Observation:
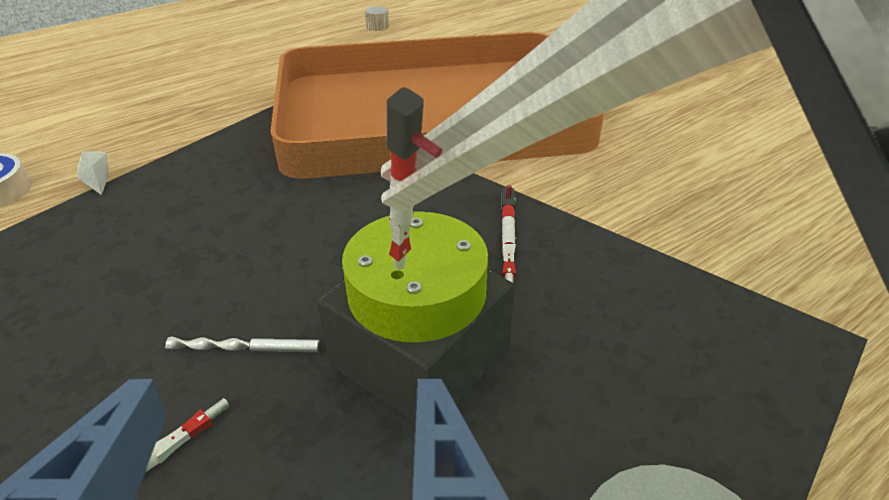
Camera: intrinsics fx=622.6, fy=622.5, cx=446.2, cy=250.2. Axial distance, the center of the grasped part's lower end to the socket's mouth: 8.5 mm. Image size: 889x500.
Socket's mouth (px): (397, 274)
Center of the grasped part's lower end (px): (399, 264)
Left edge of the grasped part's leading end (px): (393, 264)
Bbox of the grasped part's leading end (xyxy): [393, 259, 405, 269]
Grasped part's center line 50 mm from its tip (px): (403, 167)
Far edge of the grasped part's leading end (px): (399, 259)
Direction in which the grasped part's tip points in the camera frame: [-0.08, 0.49, 0.87]
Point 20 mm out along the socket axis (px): (393, 226)
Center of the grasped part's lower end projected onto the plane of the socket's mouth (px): (401, 284)
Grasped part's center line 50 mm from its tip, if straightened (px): (389, 121)
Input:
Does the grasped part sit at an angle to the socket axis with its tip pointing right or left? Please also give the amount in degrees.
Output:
Left, 3 degrees
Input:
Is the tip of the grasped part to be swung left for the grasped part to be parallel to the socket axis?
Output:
No
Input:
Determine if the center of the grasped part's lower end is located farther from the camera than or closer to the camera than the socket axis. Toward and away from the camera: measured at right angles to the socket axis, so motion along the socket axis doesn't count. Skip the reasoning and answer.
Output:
Closer
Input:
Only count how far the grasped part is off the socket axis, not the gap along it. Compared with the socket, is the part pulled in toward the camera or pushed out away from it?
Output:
Pulled in
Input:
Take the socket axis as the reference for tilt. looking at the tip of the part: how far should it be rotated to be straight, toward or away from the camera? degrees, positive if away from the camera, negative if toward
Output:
-21°
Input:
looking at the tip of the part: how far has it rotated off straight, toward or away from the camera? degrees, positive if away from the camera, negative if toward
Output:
+21°
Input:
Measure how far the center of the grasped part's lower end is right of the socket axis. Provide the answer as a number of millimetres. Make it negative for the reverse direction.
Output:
1.0
